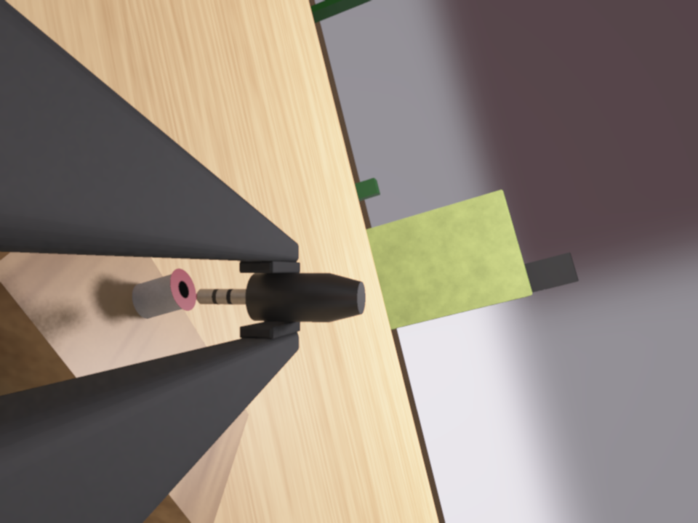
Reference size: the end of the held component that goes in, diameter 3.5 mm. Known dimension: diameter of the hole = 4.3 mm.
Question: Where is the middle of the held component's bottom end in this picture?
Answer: x=199, y=296
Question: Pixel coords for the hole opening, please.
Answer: x=183, y=289
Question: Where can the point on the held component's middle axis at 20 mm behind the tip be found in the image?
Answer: x=281, y=297
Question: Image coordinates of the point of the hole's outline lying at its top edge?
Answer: x=180, y=280
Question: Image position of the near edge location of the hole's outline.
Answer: x=178, y=290
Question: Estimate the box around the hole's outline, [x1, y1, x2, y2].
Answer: [178, 280, 188, 298]
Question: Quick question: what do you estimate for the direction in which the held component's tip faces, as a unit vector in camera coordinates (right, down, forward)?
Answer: [-0.96, 0.01, 0.27]
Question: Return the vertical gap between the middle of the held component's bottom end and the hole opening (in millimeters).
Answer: 6
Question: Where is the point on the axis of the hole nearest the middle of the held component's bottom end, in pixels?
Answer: x=205, y=283
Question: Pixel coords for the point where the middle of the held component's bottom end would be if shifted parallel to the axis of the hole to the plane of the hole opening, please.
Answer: x=176, y=302
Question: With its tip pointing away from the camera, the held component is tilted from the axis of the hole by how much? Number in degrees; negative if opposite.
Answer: +3
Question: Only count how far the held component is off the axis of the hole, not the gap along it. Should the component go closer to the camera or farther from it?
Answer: Farther
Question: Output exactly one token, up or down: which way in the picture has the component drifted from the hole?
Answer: down
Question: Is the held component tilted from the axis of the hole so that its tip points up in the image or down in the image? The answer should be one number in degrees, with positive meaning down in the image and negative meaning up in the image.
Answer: -15
